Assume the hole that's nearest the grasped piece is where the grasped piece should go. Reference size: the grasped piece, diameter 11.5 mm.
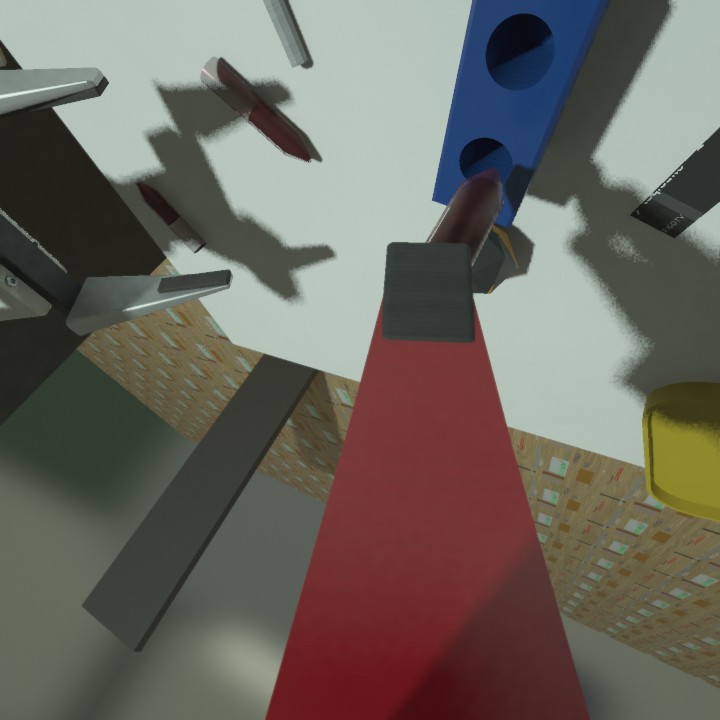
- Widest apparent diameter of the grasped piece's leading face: 12 px
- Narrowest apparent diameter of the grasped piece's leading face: 11 px
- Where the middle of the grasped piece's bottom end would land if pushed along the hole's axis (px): (508, 146)
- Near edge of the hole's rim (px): (497, 140)
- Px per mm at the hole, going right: 3.6
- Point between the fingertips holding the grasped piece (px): (422, 297)
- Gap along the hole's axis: 12.3 mm
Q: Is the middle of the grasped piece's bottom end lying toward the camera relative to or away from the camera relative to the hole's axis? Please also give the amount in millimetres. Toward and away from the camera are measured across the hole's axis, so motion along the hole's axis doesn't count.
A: 7.4 mm toward
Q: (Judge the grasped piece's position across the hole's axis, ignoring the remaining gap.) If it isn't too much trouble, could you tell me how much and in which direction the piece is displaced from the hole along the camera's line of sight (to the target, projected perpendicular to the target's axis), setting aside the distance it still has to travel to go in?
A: 7.4 mm toward the camera
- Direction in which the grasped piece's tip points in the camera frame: [0.46, -0.77, 0.44]
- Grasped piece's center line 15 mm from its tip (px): (472, 210)
